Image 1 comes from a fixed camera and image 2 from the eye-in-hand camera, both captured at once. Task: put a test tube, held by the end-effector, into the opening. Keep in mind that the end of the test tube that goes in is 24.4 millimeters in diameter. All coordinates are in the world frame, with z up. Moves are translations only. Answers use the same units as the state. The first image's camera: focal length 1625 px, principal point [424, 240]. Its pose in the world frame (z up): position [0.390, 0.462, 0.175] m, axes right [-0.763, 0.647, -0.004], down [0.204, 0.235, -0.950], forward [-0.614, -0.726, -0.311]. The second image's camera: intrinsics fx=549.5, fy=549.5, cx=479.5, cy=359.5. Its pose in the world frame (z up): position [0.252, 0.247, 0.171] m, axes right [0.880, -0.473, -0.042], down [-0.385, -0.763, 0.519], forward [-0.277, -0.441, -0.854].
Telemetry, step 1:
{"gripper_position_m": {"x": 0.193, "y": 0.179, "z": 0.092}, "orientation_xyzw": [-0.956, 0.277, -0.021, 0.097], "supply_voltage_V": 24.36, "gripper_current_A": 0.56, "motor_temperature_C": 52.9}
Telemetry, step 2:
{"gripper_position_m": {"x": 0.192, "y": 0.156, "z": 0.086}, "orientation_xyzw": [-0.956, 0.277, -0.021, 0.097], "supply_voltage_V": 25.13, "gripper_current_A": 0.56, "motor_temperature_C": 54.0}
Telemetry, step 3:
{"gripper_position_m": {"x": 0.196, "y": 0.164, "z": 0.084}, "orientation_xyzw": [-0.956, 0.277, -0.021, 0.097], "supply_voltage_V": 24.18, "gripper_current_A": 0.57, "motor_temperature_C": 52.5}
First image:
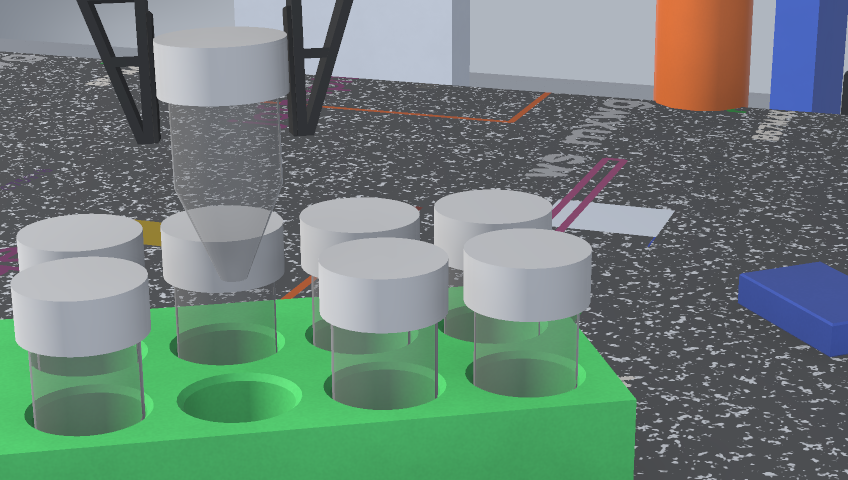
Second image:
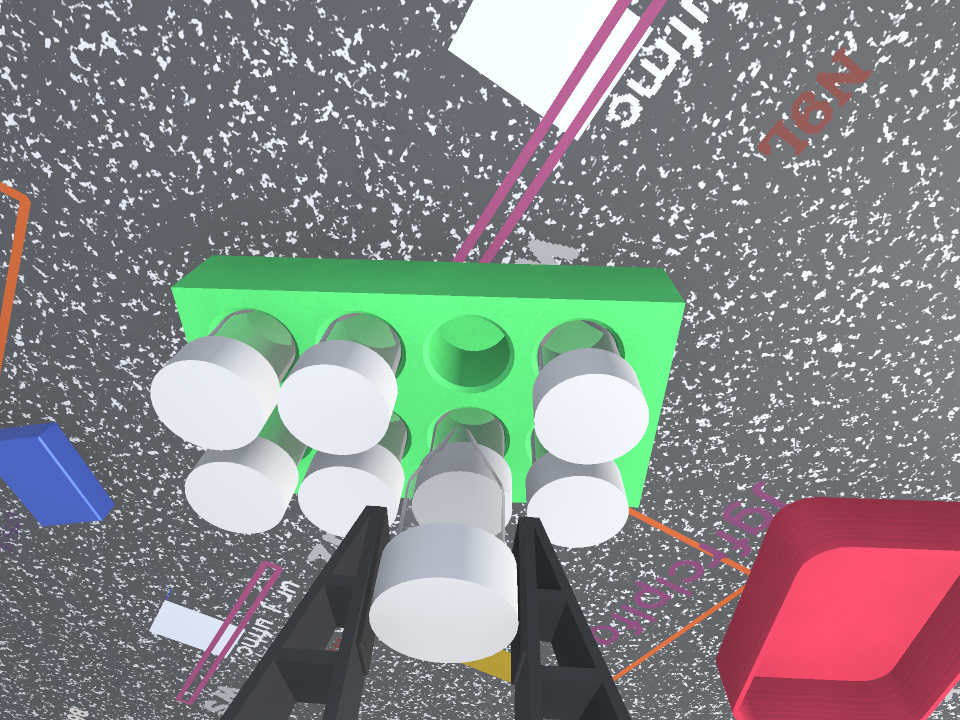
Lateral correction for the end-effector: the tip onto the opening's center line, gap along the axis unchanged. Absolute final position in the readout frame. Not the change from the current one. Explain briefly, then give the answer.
Now at {"x": 0.196, "y": 0.164, "z": 0.084}
Move by {"x": 0.006, "y": 0.010, "z": 0.000}
x: 0.196 + 0.006 = 0.202
y: 0.164 + 0.010 = 0.174
z: 0.084 + 0.000 = 0.084
Answer: {"x": 0.202, "y": 0.174, "z": 0.084}
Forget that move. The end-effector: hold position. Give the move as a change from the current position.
{"x": 0.000, "y": 0.000, "z": 0.000}
